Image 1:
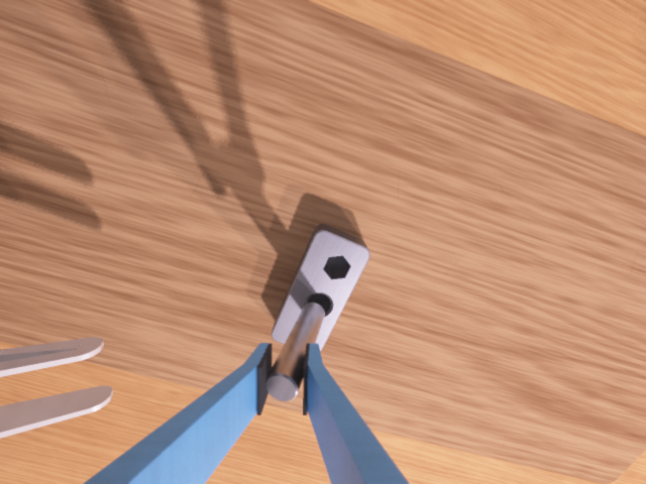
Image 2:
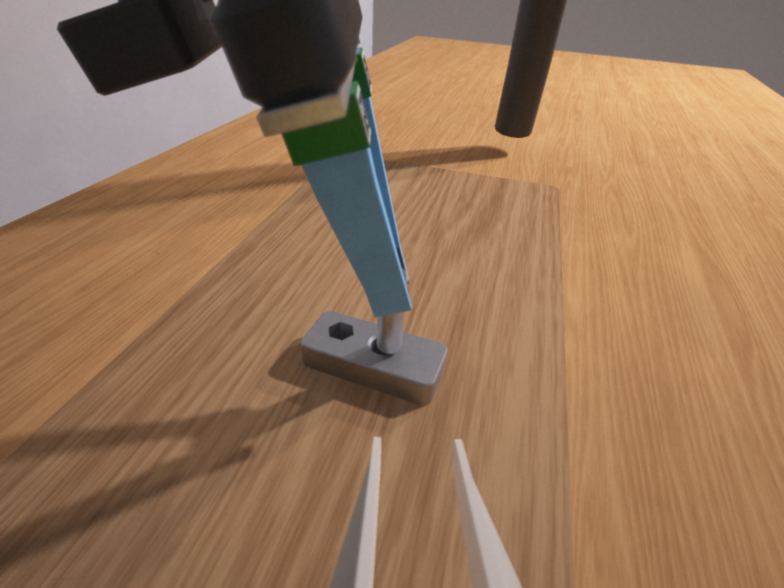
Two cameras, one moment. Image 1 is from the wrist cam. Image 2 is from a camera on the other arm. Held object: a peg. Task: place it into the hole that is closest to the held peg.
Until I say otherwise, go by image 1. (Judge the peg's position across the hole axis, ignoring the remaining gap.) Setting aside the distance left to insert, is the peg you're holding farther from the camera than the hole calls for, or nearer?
Farther
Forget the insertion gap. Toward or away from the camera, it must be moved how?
Toward the camera
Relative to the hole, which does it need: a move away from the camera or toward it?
toward
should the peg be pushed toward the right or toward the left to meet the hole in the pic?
toward the right
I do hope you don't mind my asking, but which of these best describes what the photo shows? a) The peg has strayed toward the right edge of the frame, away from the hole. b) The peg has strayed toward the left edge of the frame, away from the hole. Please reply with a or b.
b
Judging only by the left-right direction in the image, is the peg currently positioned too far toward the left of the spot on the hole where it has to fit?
Yes
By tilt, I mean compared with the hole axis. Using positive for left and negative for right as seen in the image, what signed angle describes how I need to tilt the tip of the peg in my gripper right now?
12°
